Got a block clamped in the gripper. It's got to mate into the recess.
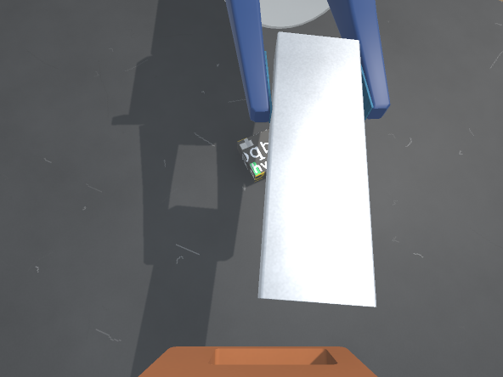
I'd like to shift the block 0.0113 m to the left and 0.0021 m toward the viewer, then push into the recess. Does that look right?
Not yet. Tilt the block's tail end 3° to the left and 7° toward the viewer, pivoting on its tip. Roll it 3° clockwise, as seen from its tail end. Then make that move, and push it straight in.

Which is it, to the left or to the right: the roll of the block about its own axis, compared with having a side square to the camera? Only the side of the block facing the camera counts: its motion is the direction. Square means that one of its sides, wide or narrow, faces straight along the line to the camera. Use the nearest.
Right

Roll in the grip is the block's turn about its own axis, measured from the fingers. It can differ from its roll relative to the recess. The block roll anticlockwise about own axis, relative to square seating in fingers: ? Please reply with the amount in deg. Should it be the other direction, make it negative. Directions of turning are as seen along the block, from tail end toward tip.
1

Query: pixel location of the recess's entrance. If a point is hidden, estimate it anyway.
(271, 355)

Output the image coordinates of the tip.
(313, 302)

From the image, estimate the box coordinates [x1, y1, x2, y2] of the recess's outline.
[207, 348, 339, 364]

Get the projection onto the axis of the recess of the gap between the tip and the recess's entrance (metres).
0.0129

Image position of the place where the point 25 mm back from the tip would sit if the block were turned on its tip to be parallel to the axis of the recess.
(309, 211)

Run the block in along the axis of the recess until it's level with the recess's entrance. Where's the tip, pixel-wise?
(315, 354)
